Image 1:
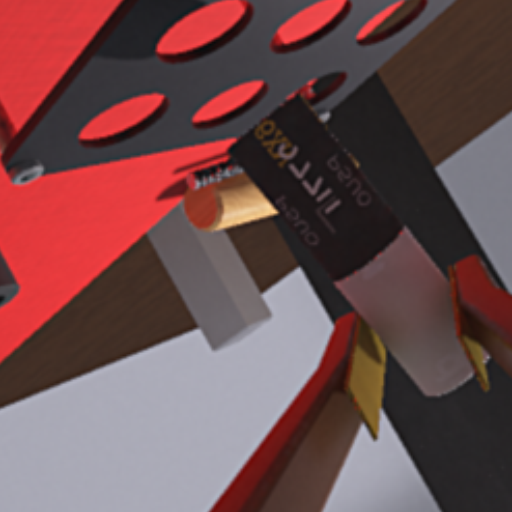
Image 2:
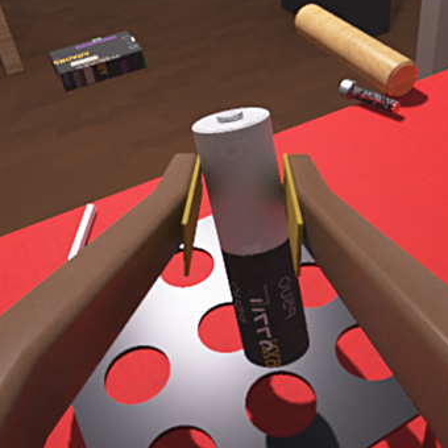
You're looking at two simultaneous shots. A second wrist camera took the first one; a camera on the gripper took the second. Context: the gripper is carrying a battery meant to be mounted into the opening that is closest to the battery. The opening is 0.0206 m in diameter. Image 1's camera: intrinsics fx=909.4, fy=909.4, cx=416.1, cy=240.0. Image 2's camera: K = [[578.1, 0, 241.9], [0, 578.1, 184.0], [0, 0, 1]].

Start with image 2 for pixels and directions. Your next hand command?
Swing the battery's rear end 5 deg right and 18 deg toward the camera, pivoting on its tip. Shift the battery 0.0056 m toward the camera. Then guide it straight in.
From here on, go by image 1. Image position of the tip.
[261, 119]
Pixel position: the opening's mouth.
[206, 32]
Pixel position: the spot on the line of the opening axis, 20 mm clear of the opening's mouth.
[257, 120]
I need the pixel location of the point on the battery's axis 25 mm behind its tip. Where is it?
[341, 219]
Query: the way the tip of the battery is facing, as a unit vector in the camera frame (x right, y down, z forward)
[-0.60, -0.77, -0.20]
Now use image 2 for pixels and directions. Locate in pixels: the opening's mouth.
[280, 402]
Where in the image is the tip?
[276, 346]
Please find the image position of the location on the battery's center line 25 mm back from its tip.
[260, 267]
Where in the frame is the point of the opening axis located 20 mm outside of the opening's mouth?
[276, 361]
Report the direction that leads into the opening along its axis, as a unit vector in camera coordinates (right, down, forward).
[0.10, 0.77, 0.62]
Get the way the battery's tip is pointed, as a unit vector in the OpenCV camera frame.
[0.19, 0.92, 0.35]
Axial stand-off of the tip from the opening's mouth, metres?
0.0185 m
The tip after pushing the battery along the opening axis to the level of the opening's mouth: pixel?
[280, 384]
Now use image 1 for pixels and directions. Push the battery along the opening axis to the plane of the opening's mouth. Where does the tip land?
[215, 40]
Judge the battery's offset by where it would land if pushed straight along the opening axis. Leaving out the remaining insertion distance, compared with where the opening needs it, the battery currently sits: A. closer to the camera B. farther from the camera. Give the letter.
B
